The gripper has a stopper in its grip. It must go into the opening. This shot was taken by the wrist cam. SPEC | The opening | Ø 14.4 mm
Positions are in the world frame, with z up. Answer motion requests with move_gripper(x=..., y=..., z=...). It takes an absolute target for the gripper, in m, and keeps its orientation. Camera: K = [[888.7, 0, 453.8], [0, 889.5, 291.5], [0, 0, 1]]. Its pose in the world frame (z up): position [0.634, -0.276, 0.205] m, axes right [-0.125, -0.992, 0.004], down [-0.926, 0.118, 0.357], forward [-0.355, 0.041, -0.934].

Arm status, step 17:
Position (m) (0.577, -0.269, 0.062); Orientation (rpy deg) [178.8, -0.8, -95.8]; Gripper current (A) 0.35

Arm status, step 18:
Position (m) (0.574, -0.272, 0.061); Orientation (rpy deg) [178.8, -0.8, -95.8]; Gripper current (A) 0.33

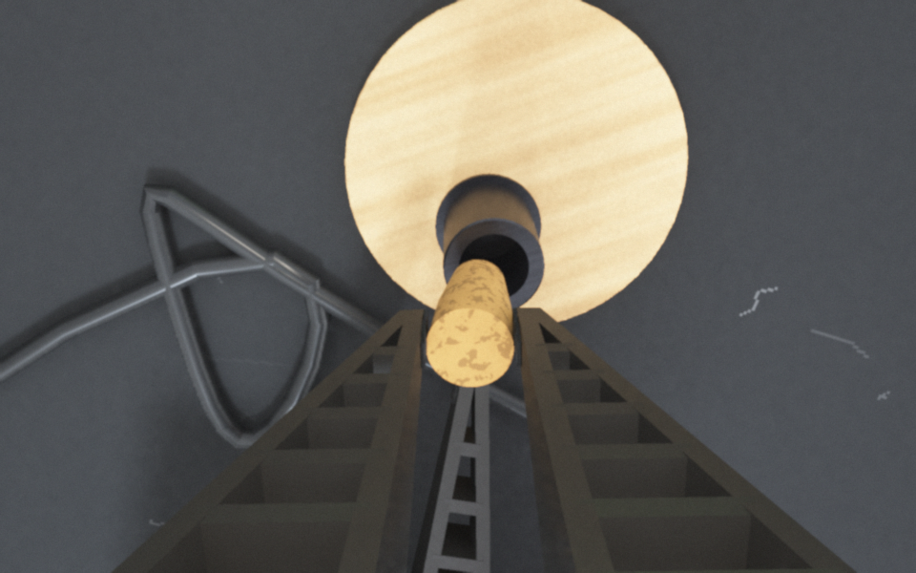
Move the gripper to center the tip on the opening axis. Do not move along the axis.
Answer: move_gripper(x=0.574, y=-0.276, z=0.061)
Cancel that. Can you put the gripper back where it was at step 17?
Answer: move_gripper(x=0.577, y=-0.269, z=0.062)
